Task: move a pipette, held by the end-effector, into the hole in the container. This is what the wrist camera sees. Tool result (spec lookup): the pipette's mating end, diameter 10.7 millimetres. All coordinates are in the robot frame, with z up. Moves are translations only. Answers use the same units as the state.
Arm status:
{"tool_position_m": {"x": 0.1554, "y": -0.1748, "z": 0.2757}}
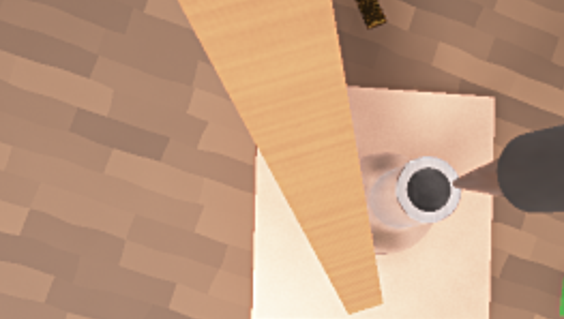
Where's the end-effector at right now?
{"x": 0.1554, "y": -0.1748, "z": 0.2757}

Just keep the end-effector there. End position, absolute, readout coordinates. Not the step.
{"x": 0.1554, "y": -0.1748, "z": 0.2757}
